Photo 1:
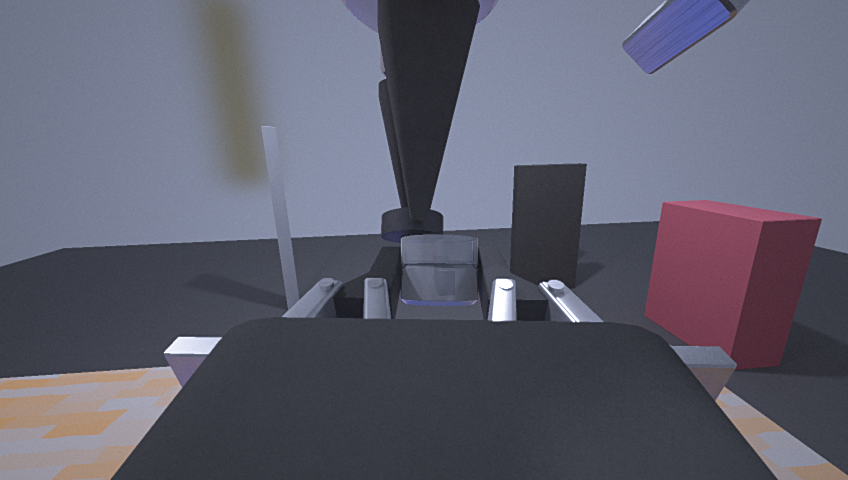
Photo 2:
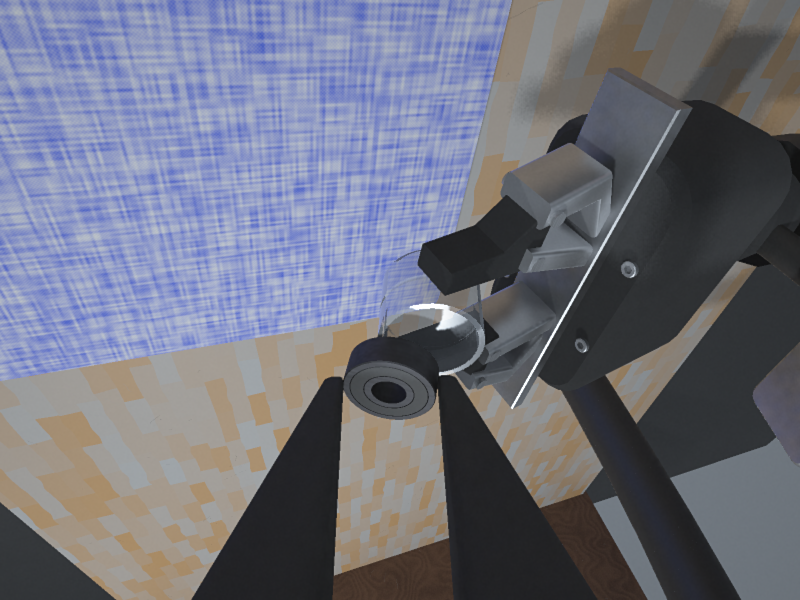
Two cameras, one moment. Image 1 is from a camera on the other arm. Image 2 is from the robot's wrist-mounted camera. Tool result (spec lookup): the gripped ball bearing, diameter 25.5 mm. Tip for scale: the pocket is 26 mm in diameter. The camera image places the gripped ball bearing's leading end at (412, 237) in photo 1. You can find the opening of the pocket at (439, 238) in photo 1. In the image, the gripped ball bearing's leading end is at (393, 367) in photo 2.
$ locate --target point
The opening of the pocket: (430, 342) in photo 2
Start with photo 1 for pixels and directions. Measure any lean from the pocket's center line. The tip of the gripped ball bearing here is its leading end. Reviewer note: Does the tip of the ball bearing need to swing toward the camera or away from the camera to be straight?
The tip needs to swing 6° away from the camera.
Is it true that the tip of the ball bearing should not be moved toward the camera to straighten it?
Yes
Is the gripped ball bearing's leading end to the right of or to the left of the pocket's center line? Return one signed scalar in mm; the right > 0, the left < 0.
-11
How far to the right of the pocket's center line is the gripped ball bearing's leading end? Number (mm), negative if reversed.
-11
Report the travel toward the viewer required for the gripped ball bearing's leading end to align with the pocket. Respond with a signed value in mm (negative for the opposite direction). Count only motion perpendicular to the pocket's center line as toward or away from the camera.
9
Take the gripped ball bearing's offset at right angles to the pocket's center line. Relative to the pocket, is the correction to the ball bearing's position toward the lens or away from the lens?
Toward the lens
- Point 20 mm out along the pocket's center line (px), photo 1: (439, 187)
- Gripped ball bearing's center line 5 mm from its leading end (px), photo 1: (412, 225)
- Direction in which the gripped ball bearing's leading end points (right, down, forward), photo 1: [0.00, 0.98, -0.21]
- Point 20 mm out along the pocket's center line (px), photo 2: (431, 403)
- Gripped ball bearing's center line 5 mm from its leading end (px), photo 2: (391, 381)
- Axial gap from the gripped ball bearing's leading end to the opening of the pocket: 2 mm
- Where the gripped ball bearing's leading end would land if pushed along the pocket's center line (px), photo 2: (394, 363)
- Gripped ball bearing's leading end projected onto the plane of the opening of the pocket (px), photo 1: (412, 240)
